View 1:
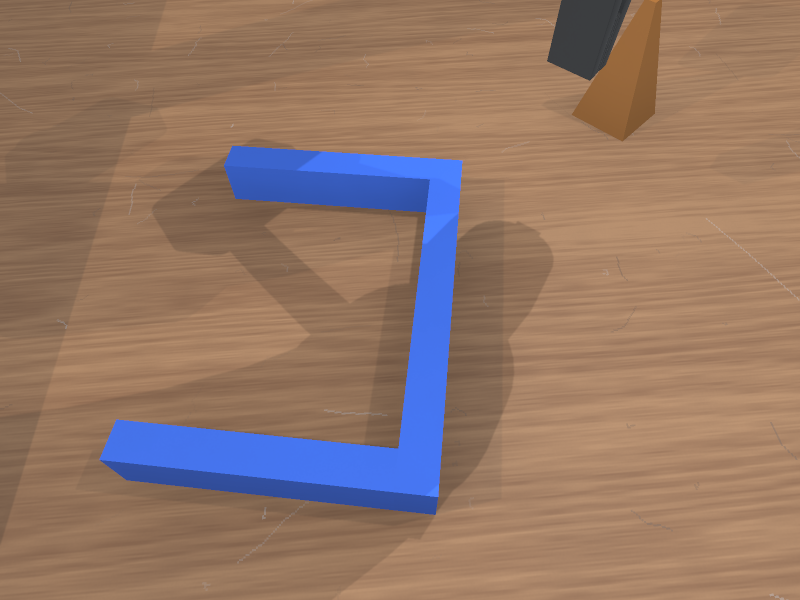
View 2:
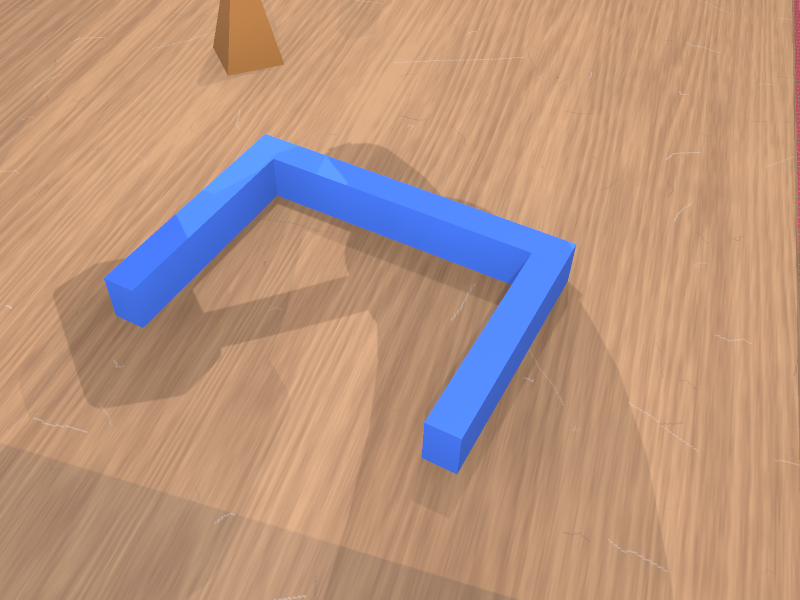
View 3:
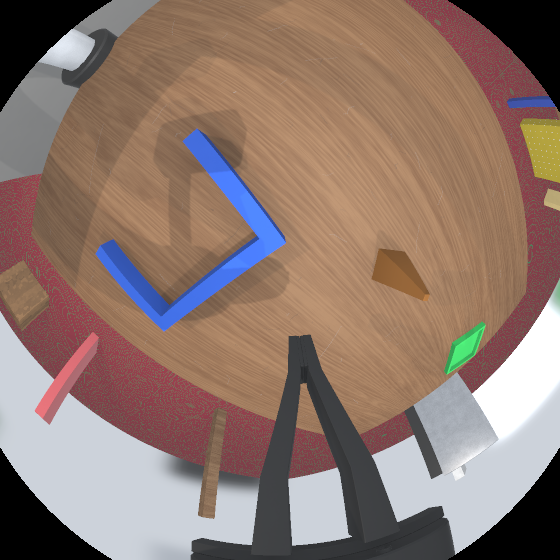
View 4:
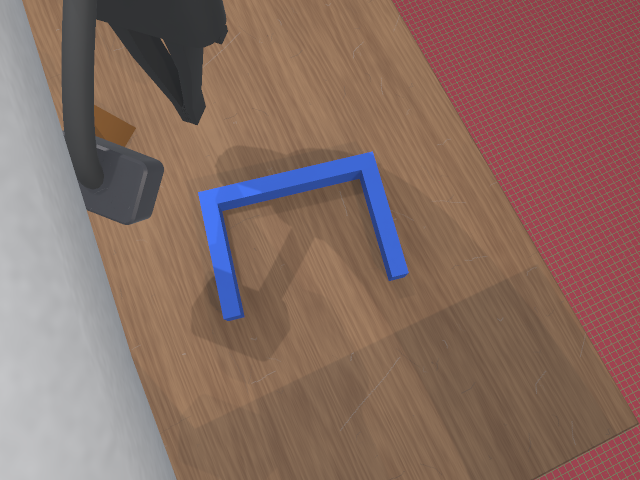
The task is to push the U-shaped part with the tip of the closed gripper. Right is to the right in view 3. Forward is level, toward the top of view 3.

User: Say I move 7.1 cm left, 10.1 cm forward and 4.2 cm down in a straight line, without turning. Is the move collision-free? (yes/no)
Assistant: yes
